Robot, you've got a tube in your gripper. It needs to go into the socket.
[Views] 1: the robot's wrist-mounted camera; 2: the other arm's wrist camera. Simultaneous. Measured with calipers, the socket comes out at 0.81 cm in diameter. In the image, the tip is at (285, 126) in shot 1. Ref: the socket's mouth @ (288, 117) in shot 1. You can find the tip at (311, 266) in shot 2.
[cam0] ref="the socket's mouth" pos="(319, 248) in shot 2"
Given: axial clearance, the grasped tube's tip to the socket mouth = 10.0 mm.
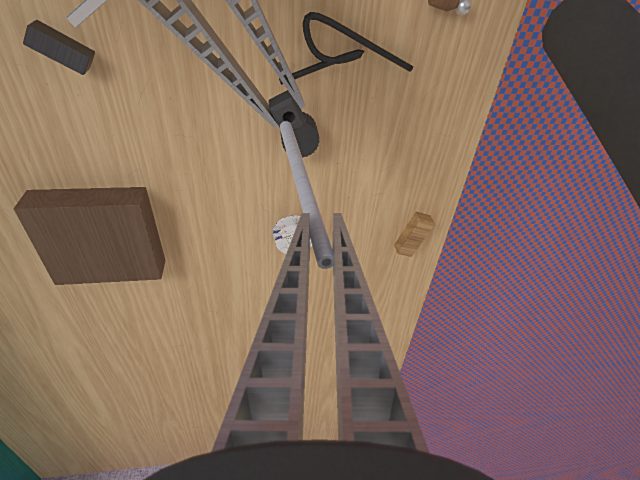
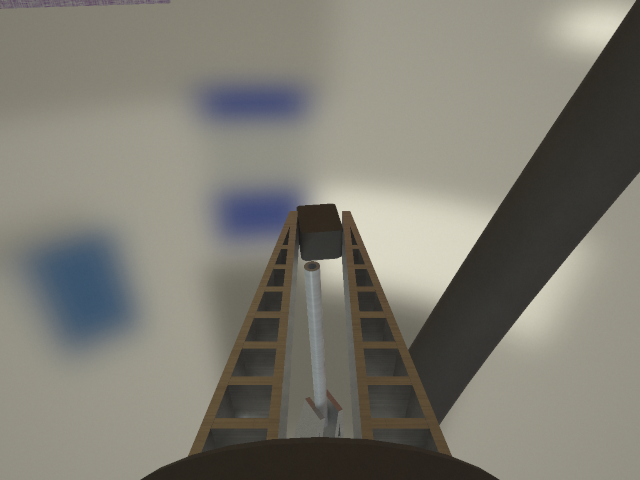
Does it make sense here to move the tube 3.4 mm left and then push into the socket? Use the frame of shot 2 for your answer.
No. That move goes the wrong way. Tilt the tube's rear end 2 degrees left, pivoting on its tip. Move the tube 3.4 mm right. Then guide it straight in.
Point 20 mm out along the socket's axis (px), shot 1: (292, 131)
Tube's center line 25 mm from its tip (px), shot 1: (291, 144)
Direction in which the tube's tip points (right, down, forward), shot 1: [-0.19, -0.62, 0.76]
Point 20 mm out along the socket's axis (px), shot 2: (319, 282)
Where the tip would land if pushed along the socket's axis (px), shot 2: (311, 248)
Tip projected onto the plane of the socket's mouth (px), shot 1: (284, 120)
